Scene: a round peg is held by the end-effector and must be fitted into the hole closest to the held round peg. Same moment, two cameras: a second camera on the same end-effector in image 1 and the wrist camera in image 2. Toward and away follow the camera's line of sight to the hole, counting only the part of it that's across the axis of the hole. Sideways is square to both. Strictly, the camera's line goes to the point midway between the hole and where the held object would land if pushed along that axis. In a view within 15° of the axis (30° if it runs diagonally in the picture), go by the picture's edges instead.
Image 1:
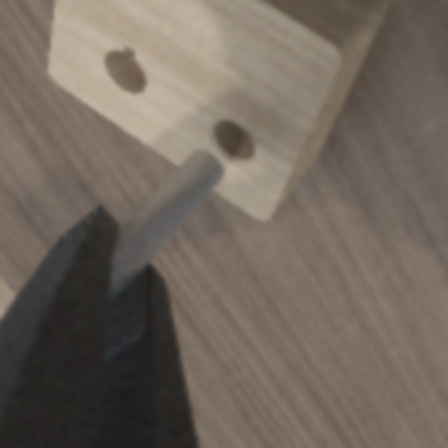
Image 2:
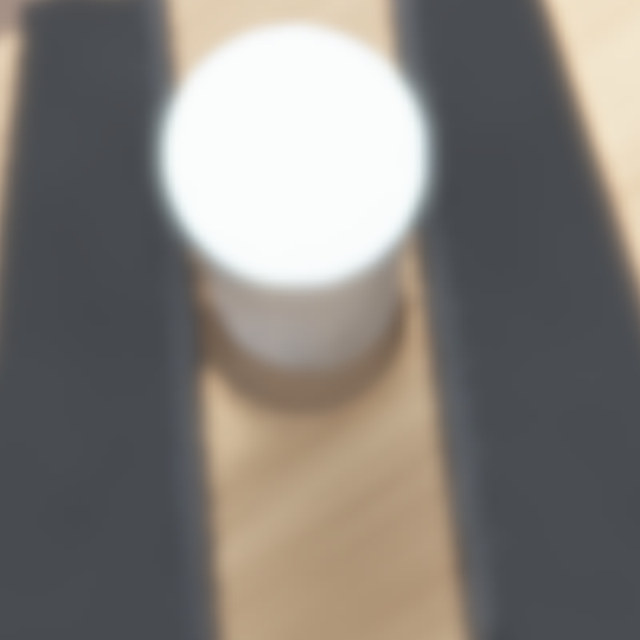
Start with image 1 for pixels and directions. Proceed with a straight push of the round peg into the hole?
Yes. It's lined up and straight, so guide it straight in.
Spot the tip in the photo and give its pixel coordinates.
(207, 165)
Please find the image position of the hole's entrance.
(231, 142)
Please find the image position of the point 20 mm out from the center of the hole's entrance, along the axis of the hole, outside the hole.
(167, 213)
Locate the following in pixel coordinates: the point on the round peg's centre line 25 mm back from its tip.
(121, 260)
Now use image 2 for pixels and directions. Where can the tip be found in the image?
(306, 274)
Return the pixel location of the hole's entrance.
(299, 303)
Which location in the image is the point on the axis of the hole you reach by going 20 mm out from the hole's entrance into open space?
(293, 256)
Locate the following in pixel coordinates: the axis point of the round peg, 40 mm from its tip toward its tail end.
(294, 155)
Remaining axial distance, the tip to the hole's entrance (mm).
7.0 mm
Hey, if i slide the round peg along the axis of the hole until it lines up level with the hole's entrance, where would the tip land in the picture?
(307, 290)
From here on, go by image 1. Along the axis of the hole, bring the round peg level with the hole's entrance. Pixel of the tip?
(229, 141)
